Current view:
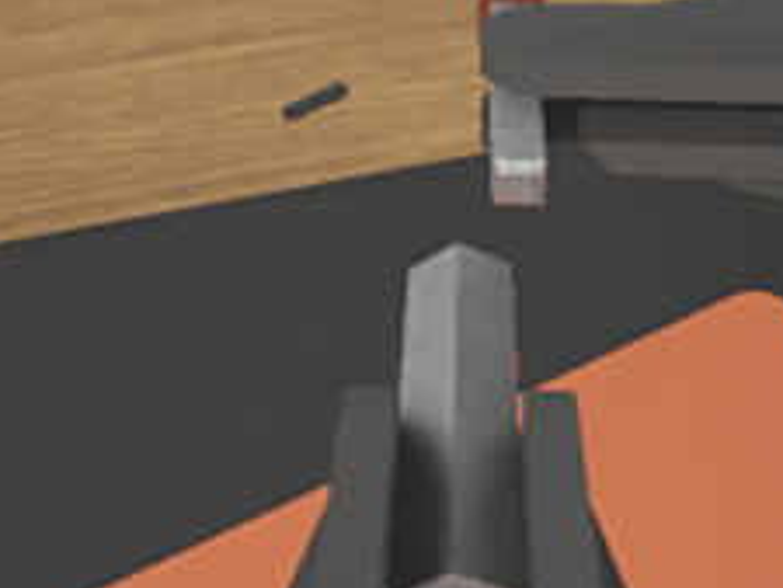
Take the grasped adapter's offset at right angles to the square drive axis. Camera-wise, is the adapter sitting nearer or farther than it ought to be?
farther

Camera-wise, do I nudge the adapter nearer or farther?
nearer

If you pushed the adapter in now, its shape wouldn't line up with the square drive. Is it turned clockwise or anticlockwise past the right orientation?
It's turned anticlockwise past it.

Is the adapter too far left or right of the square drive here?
left

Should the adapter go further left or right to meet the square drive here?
right

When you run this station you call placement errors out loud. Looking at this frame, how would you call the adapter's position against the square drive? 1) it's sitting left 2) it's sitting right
1
